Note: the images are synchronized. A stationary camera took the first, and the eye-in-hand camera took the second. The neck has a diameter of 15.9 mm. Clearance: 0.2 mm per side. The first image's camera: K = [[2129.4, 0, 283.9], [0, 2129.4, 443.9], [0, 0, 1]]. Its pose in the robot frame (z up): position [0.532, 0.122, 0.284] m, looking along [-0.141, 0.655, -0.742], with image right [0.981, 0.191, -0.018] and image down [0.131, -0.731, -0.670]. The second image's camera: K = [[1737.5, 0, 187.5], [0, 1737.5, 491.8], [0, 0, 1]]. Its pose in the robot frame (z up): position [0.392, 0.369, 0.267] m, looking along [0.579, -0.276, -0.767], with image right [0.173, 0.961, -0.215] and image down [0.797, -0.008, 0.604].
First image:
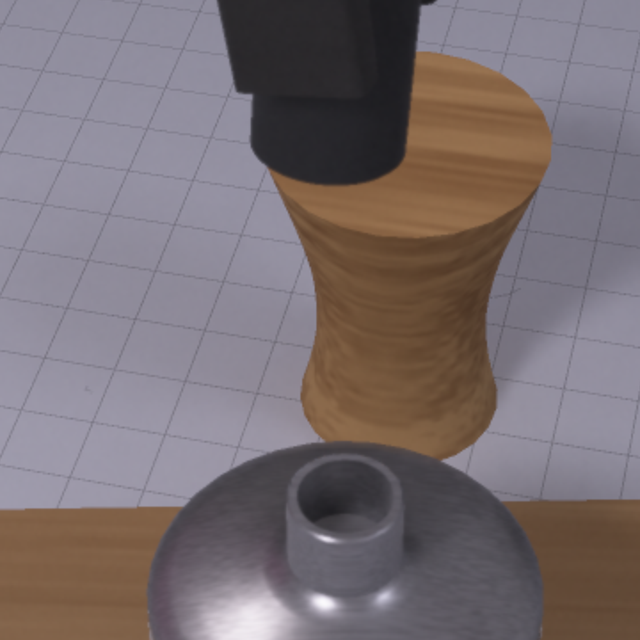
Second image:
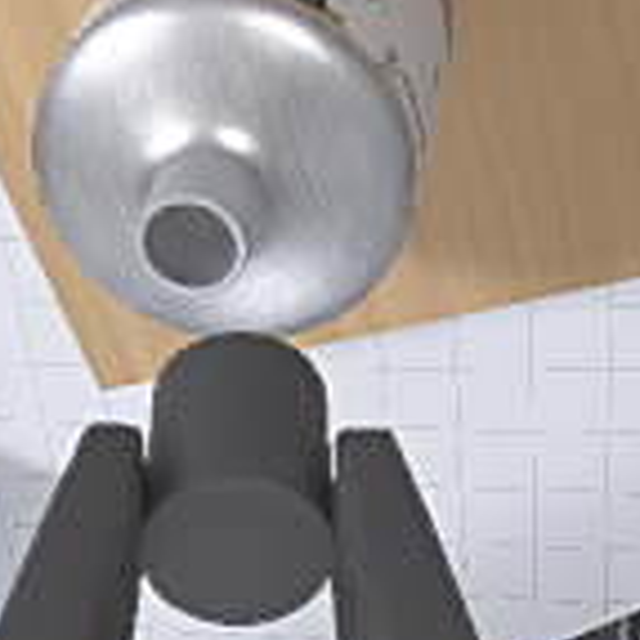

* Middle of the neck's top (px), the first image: x=345, y=496
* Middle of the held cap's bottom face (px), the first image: x=327, y=146
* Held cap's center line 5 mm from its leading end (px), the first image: x=330, y=110
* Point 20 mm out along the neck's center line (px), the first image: x=345, y=393
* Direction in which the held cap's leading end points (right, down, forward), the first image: [-0.05, 0.78, 0.62]
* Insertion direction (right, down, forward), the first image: [0.02, 0.67, 0.74]
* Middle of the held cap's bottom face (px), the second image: x=239, y=403
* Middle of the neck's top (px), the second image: x=189, y=245
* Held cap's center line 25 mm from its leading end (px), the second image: x=237, y=552
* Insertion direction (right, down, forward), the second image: [0.21, -0.60, 0.77]
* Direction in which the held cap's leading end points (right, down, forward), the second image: [0.03, -0.62, 0.78]
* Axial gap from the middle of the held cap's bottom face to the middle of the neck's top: 46 mm
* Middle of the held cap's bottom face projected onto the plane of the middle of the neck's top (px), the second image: x=307, y=203
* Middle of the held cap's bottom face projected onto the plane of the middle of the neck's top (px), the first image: x=328, y=400
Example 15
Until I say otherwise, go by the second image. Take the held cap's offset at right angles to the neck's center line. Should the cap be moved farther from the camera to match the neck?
Yes
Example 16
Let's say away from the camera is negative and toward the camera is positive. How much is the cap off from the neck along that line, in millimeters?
+13 mm
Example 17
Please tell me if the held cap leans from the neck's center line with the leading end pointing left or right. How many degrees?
Left, 10 degrees
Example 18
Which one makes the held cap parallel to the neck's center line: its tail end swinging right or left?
Left
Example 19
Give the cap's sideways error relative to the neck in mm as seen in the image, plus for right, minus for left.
+13 mm
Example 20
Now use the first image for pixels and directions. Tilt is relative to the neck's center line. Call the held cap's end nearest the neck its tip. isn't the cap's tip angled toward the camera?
yes
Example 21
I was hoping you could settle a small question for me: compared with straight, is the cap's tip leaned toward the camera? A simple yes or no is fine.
Yes
